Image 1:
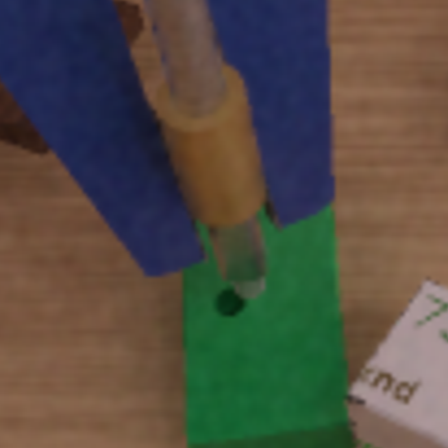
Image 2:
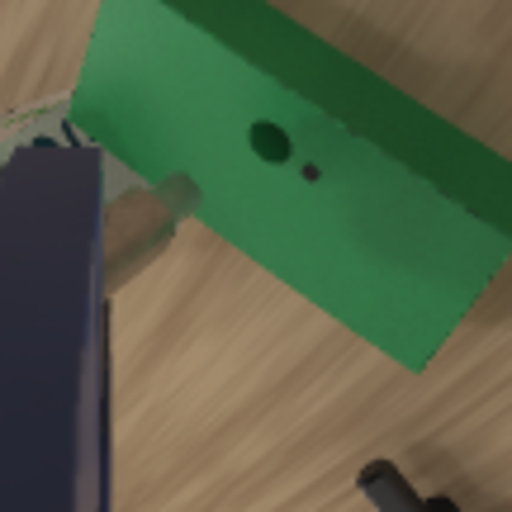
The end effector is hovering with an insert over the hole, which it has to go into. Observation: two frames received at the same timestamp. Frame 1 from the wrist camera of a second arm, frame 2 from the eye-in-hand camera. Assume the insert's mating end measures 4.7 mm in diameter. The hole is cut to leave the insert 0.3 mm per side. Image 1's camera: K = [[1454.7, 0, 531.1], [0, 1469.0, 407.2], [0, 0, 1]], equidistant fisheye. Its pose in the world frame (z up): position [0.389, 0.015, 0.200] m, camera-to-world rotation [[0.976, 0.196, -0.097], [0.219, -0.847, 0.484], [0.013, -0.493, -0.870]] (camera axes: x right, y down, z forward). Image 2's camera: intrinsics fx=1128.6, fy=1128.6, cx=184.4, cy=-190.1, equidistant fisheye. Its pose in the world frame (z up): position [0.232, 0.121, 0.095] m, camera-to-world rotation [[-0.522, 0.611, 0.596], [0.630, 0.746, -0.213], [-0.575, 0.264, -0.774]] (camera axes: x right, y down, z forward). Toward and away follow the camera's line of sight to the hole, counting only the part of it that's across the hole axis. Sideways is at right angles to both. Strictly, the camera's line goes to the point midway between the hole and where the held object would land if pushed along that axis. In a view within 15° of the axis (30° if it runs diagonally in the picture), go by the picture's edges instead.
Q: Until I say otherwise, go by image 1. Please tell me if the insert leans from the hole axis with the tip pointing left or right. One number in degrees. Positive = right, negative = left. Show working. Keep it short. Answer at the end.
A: Tip at [250, 286]
50 mm back along its center line: [192, 68]
If it were straight, that would be at [193, 60]
The difference has a component of 2.5 px left
At about 8.0 px/mm, that's 2.5 / 8.0 = 0.3 mm
Its back end leans asin(0.3 / 50) = 0° that way
Final answer: 0
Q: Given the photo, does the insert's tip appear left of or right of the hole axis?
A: right
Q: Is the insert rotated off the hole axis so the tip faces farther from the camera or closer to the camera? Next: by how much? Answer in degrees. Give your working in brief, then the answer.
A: Tip at [250, 286]
50 mm back along its center line: [192, 68]
If it were straight, that would be at [193, 60]
The difference has a component of 7.9 px closer to the camera
At about 5.7 px/mm, that's 7.9 / 5.7 = 1.4 mm
Its back end leans asin(1.4 / 50) = 2° that way, so its tip points farther from the camera
Final answer: 2° farther
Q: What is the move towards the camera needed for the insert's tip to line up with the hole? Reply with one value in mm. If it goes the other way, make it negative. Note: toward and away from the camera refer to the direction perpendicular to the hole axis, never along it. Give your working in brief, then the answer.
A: Image 1: tip at [250, 286], hole at [230, 302]
Image 2: tip at [184, 190], hole at [269, 142]
Let g be the gap along the axis, d the offset away from image 1's camera, and s the offset to the right in image 1
s ≈ 3.7 mm
In image 1 it looks 1.4 mm out along the axis: 0.58 g + 0.82 d - 0.01 s = 1.4
In image 2 it looks 9.8 mm out along the axis: 0.71 g - 0.32 d + 0.63 s = 9.8
Solving: g = 8.6 mm, d = -4.3 mm
Final answer: -4.3
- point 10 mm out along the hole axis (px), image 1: [219, 265]
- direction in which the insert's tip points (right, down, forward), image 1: [-0.02, 0.47, 0.88]
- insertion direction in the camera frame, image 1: [-0.01, 0.49, 0.87]
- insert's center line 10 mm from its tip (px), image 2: [123, 239]
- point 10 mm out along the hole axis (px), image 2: [216, 190]
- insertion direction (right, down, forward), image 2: [0.58, -0.26, 0.77]
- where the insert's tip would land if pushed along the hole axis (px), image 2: [230, 150]
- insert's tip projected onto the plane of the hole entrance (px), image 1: [258, 317]
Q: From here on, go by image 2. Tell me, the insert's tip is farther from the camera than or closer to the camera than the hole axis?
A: farther
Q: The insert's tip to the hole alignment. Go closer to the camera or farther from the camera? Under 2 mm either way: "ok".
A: closer
